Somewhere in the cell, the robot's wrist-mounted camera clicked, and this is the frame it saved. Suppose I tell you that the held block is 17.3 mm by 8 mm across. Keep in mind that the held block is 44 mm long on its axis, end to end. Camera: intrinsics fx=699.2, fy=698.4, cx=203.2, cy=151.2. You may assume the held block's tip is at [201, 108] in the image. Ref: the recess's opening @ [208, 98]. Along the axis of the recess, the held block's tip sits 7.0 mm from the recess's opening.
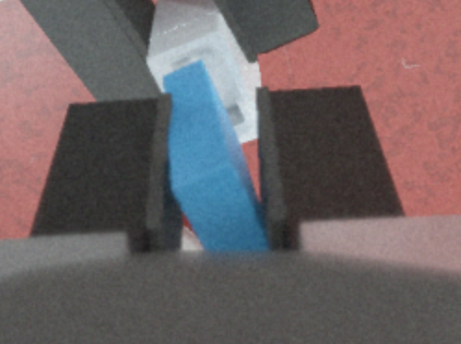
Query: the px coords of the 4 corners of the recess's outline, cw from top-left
[168, 67], [211, 51], [246, 126], [206, 140]
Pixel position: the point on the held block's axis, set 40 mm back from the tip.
[225, 215]
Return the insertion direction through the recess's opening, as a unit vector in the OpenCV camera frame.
[0.01, -0.58, 0.81]
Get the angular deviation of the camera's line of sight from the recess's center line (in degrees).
31°
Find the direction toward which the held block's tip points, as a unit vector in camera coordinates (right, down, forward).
[-0.08, -0.41, 0.91]
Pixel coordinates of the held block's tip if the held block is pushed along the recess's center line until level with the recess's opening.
[201, 88]
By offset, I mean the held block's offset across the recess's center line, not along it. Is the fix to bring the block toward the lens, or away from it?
Away from the lens, 2.0 mm.
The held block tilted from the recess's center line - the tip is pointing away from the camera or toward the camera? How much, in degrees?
Away, 11°
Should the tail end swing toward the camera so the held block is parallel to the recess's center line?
No
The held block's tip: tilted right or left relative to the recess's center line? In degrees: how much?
Left, 5°
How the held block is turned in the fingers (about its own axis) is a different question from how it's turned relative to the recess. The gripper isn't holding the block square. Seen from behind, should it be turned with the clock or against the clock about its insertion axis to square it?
It should be turned with the clock.
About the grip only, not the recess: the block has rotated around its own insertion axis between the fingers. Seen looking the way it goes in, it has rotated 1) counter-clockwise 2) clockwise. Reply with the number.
1
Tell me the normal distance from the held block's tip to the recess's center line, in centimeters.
0.25 cm
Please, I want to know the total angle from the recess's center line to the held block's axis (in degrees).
12°
